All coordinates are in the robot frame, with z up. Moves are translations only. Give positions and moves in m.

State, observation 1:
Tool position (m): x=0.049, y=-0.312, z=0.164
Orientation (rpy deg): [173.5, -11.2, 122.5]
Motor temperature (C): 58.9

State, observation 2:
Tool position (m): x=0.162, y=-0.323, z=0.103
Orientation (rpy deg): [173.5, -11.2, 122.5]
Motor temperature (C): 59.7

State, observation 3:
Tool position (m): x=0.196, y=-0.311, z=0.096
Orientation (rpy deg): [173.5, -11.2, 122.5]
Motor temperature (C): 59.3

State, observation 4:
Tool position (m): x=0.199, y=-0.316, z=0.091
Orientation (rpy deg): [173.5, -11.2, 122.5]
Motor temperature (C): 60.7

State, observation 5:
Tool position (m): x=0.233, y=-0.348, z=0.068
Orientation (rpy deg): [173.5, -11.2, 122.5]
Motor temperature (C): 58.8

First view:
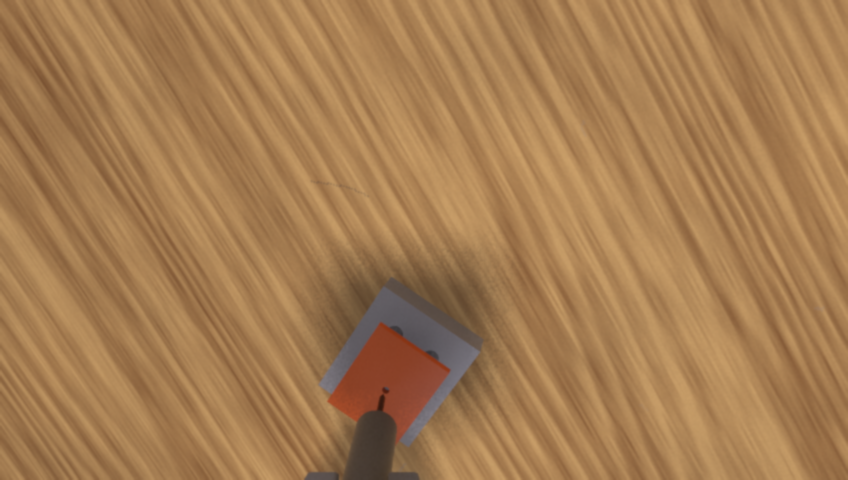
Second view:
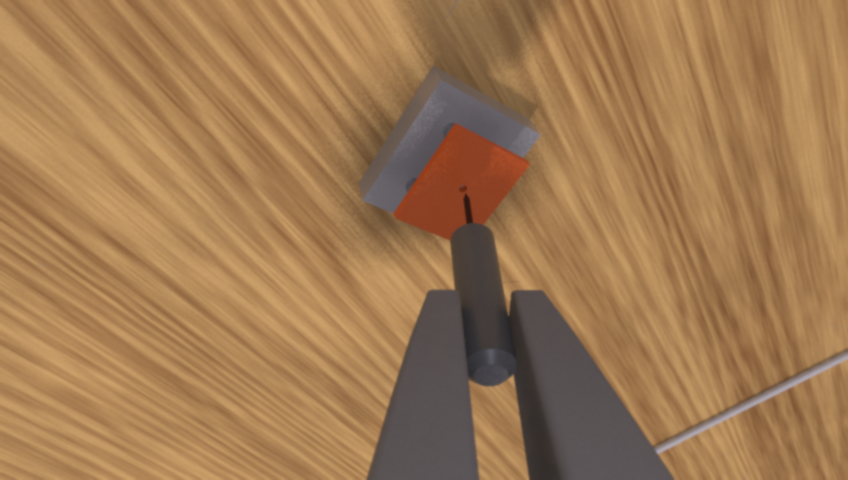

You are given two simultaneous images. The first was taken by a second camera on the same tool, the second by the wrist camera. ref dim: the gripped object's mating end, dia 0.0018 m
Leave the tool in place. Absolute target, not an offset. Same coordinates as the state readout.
x=0.233, y=-0.348, z=0.068
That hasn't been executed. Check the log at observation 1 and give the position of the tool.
x=0.049, y=-0.312, z=0.164
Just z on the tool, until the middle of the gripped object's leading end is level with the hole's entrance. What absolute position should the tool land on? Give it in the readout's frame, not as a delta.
x=0.233, y=-0.348, z=0.066
